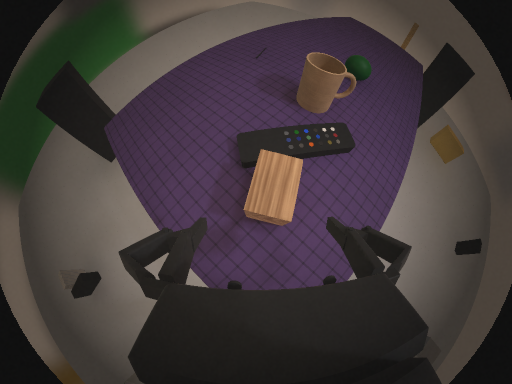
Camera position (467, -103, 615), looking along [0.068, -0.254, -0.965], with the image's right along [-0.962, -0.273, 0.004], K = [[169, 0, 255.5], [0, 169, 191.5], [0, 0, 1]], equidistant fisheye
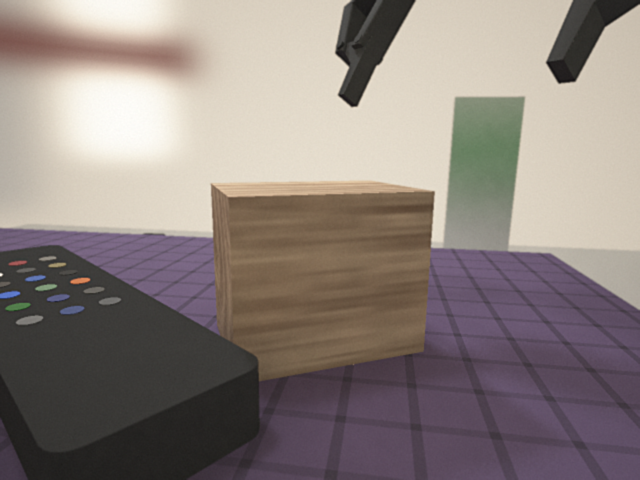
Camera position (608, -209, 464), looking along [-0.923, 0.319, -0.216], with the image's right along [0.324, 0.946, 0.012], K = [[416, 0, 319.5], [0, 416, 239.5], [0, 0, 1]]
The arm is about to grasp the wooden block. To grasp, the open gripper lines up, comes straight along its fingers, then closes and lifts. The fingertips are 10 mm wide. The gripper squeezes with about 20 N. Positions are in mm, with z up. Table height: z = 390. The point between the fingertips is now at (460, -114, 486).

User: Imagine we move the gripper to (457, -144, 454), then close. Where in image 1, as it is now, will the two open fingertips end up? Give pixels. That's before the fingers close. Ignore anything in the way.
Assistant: (229, 198) and (322, 198)

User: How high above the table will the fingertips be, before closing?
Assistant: 64 mm

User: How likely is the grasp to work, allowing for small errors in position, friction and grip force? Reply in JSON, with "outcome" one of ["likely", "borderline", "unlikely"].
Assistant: {"outcome": "unlikely"}

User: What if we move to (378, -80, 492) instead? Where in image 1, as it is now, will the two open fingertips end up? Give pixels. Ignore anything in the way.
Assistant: (299, 295) and (393, 275)

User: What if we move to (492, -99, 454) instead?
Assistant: (183, 230) and (279, 233)
